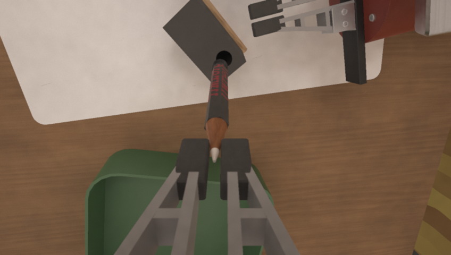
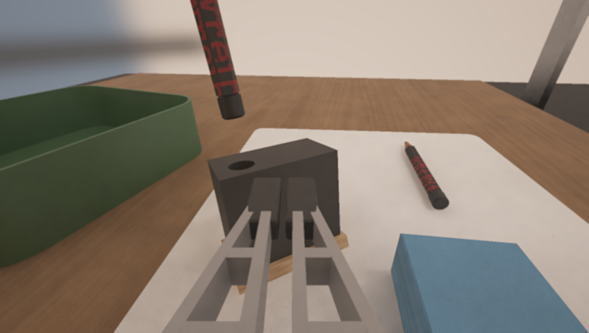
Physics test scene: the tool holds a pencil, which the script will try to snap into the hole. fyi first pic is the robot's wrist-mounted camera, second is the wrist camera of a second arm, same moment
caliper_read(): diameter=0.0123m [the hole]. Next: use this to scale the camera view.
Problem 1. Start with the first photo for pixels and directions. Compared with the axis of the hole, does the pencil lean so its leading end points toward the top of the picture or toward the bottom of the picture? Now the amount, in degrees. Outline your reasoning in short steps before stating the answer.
Leading end at (220,66)
50 mm back along its center line: (218,96)
If it were straight, that would be at (218,88)
The difference has a component of 8.4 px toward the bottom of the picture
At about 1.91 px/mm, that's 8.4 / 1.91 = 4.4 mm
Its rear end leans asin(4.4 / 50) = 5° that way, so its leading end points toward the top of the picture
Answer: up, 5°
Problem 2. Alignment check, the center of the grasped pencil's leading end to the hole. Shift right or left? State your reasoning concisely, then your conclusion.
Leading end at (220,66), hole at (224,58)
Gap along the axis ≈ 21.3 mm
Pushed straight in, it lands at (220,59)
Its miss has a component of 3.5 px left
Scale that way ≈ 1.33 px/mm
Offset = 3.5 / 1.33 = 2.6 mm
Answer: right
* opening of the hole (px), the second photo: (241,165)
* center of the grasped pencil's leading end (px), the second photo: (234,117)
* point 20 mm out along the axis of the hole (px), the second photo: (233,121)
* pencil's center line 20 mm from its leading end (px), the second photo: (221,69)
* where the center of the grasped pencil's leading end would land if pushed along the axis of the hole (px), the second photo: (242,163)
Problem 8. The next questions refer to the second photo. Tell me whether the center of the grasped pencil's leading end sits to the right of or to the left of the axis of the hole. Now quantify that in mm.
right, 0.6 mm
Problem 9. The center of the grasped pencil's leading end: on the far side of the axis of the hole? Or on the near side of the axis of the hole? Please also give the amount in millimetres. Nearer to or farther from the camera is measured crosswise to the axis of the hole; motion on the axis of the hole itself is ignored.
far side, 2.7 mm
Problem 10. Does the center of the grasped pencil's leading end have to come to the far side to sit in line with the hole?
no
